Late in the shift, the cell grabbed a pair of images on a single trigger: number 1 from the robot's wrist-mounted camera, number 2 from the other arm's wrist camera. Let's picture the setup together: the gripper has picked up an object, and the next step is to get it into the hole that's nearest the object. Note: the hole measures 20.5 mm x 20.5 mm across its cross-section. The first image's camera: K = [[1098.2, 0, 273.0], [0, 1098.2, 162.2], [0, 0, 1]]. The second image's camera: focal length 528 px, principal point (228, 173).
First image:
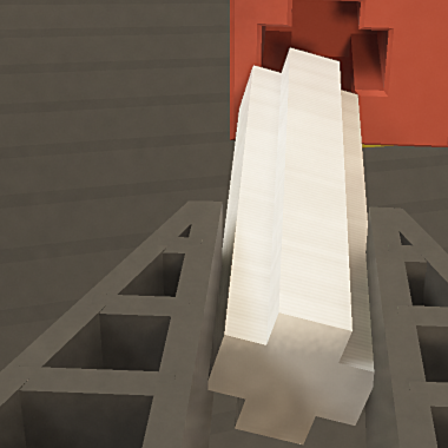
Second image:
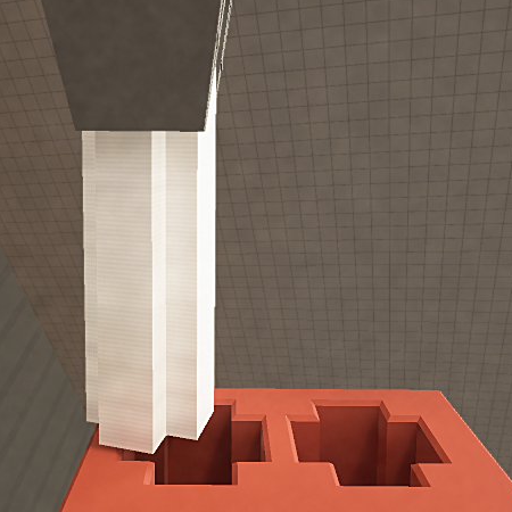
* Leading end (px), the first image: (298, 101)
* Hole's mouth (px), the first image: (323, 60)
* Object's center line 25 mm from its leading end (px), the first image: (296, 181)
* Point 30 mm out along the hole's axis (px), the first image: (325, 153)
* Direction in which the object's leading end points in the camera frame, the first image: [0.03, -0.51, 0.86]
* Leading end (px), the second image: (151, 415)
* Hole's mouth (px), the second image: (195, 435)
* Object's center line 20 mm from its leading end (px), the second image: (150, 291)
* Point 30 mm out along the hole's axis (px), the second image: (196, 239)
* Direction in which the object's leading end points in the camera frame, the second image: [-0.01, 1.00, 0.09]
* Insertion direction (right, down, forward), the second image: [-0.01, 1.00, 0.09]
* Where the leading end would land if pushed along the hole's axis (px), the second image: (151, 421)
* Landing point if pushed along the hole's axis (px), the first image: (298, 99)
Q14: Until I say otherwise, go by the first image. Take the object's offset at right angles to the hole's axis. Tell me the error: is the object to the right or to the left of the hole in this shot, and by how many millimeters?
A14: To the left, 4.1 millimeters
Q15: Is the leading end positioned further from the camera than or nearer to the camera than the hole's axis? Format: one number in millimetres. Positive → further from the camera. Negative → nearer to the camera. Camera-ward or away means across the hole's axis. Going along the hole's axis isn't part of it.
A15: 7.1
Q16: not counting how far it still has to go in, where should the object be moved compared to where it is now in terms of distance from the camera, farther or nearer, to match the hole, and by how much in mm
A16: nearer, 7.1 mm
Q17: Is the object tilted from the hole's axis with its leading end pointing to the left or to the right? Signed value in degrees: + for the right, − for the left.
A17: 0
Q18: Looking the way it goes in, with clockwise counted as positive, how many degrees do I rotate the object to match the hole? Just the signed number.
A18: -15
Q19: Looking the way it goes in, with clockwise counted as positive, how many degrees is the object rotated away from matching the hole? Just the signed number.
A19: +15
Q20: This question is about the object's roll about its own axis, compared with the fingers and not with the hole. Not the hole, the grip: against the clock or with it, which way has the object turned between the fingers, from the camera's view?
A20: with
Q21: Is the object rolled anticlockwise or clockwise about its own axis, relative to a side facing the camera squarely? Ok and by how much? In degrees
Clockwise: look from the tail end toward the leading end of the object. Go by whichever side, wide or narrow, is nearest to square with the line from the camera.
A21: 16 deg clockwise
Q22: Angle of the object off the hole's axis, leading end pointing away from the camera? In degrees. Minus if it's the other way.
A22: 0
